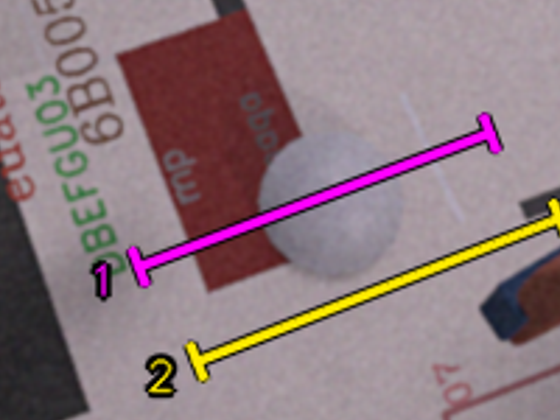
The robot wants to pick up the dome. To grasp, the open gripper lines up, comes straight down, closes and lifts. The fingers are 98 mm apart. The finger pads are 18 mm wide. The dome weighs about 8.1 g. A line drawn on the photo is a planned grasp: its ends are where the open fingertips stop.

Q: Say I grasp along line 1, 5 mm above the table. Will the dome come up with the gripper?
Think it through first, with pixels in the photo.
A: Open fingertips: (138, 267) and (489, 133)
Way in: clear.
The fingers overlap it by 14 mm from their tips.
Width at the pads: 35 mm
Once gripped, the pads press on it about 20° from head-on.
Weight: about 8.1 g
Center of mass: (334, 195), 1 mm horizontally from the middle of where it's gripped
The pads can hold that.
Answer: Yes
